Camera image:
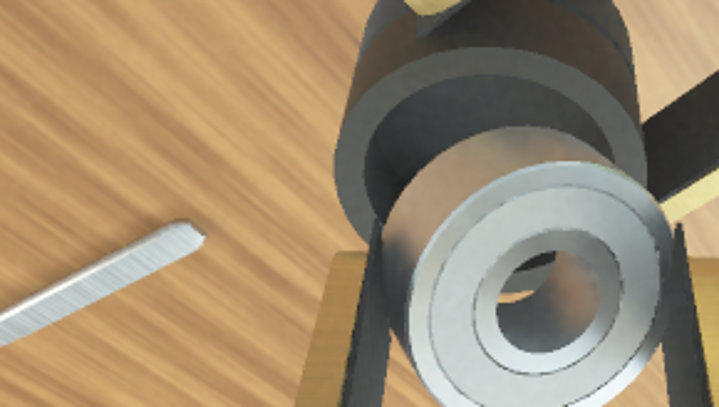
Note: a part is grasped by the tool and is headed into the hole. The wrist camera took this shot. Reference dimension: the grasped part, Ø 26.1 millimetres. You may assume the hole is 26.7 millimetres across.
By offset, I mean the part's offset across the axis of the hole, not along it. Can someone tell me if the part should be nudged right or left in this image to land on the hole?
It should be nudged left.
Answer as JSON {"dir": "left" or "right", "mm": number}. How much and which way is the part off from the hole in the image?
{"dir": "right", "mm": 2.3}
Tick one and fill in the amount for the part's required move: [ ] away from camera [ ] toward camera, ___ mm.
Away from camera, 1.2 mm
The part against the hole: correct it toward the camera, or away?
away
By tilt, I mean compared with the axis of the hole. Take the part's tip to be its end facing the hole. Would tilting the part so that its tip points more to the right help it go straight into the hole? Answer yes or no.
yes
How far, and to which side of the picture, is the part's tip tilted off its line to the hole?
21° to the left
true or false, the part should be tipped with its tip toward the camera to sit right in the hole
true
